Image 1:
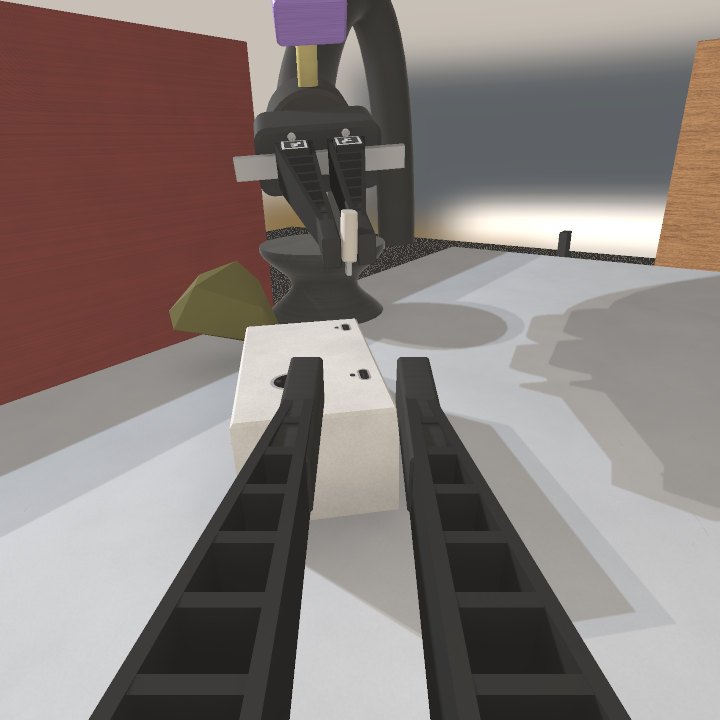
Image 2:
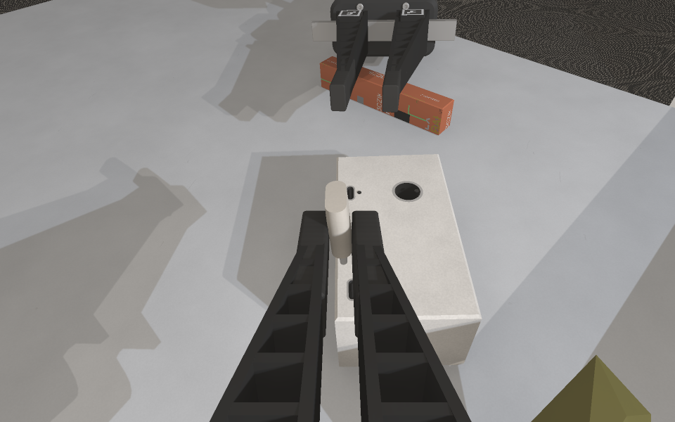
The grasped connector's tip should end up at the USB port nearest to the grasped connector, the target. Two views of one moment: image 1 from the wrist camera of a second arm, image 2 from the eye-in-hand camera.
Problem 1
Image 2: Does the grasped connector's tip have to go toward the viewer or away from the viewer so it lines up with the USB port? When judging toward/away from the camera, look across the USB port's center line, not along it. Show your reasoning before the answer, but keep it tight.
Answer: Image 2: bottom at (343, 255), USB port at (352, 289)
Image 1: bottom at (348, 273), USB port at (345, 327)
Let g be the gap along the axis, d the offset away from image 2's camera, and s the offset to the right in image 2
s ≈ -2.7 mm
In image 2 it looks 11.7 mm out along the axis: 0.55 g + 0.83 d + 0.01 s = 11.7
In image 1 it looks 24.9 mm out along the axis: 0.94 g - 0.32 d - 0.04 s = 24.9
Solving: g = 25.4 mm, d = -2.7 mm
=> Away
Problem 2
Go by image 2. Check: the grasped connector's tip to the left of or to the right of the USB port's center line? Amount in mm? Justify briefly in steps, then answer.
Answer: Bottom at (343, 255), USB port at (352, 289)
Gap along the axis ≈ 25.3 mm
Pushed straight in, it lands at (346, 295)
Its miss has a component of 6.9 px to the left
Scale that way ≈ 2.53 px/mm
Offset = 6.9 / 2.53 = 2.7 mm
=> 2.7 mm left
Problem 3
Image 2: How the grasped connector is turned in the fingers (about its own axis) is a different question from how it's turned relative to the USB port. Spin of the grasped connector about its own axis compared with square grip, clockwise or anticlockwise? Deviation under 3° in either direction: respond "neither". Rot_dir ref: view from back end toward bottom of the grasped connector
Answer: neither
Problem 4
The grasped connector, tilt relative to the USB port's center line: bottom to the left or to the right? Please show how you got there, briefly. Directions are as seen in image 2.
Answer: Bottom at (343, 255)
20 mm back along its center line: (338, 215)
If it were straight, that would be at (341, 216)
The difference has a component of 3.2 px to the left
At about 3.17 px/mm, that's 3.2 / 3.17 = 1.0 mm
Its back end leans asin(1.0 / 20) = 3° that way, so its bottom points to the right
=> Right
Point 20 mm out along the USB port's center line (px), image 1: (343, 286)
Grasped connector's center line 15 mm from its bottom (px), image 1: (348, 241)
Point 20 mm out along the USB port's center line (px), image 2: (351, 258)
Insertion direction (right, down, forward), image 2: [0.04, 0.69, 0.72]
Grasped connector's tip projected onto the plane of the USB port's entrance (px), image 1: (350, 325)
